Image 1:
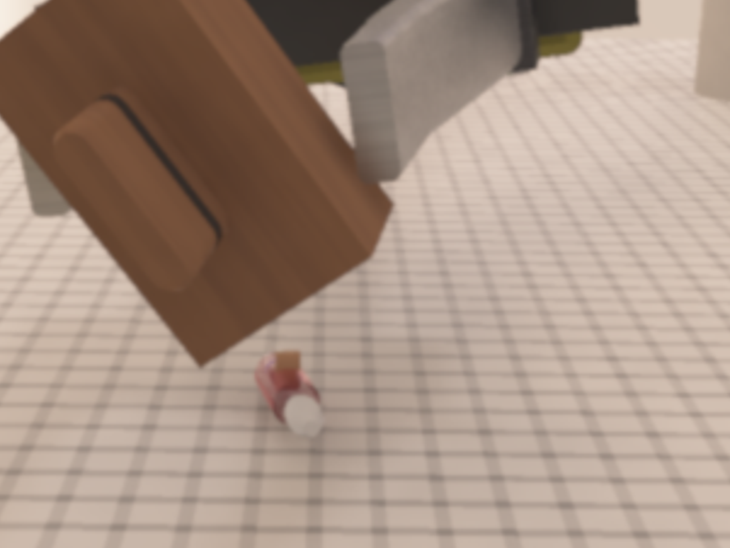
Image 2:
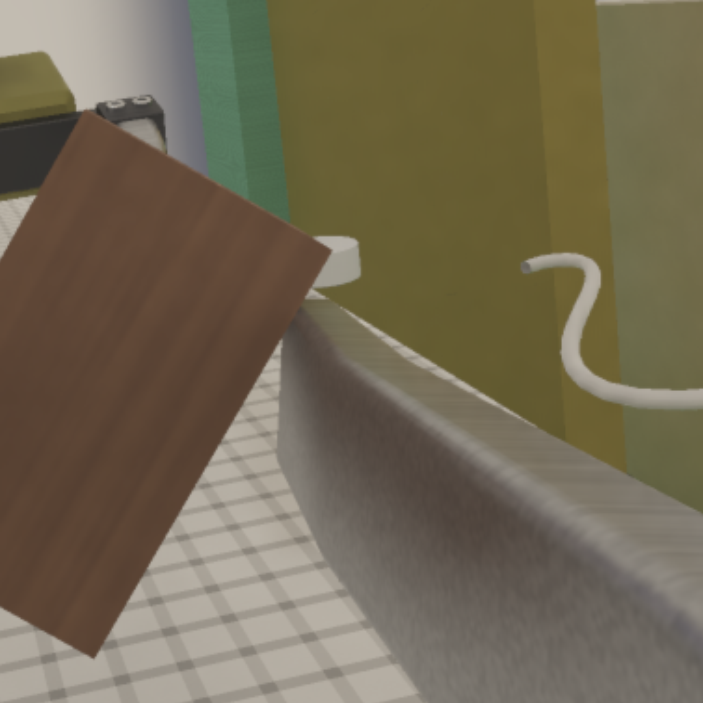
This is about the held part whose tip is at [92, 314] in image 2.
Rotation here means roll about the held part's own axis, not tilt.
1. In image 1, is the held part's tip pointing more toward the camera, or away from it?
Toward

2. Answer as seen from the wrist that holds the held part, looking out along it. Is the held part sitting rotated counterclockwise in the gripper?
No

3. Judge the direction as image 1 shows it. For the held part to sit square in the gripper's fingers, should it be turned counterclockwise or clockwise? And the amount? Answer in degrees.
Clockwise, 28.0°
